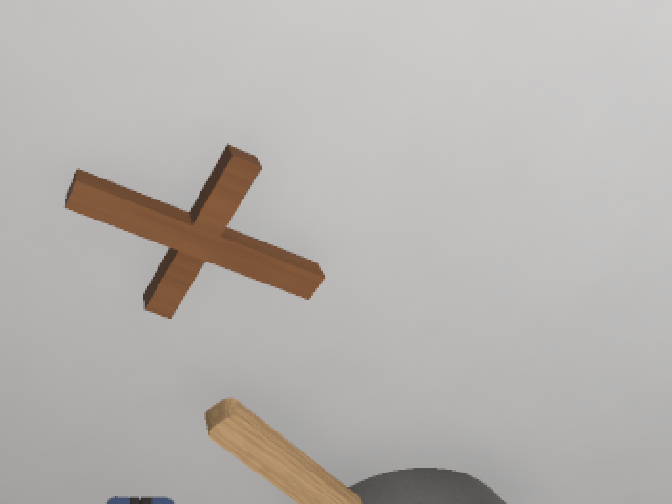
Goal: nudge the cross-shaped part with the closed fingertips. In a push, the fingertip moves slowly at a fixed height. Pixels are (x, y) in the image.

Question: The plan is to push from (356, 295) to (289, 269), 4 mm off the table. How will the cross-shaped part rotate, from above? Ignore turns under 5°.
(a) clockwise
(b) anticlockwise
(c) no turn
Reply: c
